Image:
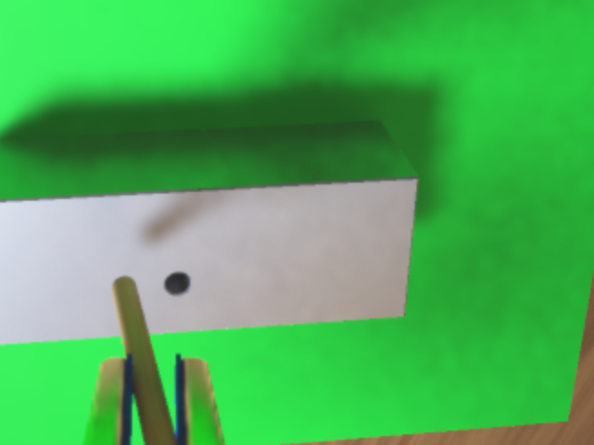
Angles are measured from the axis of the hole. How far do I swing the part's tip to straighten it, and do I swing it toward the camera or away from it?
6°, toward the camera

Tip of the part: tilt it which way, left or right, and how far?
5° to the right

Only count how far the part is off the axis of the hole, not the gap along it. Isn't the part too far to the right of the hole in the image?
No

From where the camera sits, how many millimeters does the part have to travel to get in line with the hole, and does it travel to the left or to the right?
9.5 mm, to the right

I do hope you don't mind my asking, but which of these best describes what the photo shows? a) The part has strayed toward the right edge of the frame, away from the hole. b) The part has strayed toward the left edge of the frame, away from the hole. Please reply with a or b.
b

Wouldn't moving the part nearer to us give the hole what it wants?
No

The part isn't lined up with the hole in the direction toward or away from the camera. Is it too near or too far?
Too near

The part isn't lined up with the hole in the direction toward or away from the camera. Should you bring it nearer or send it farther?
Farther
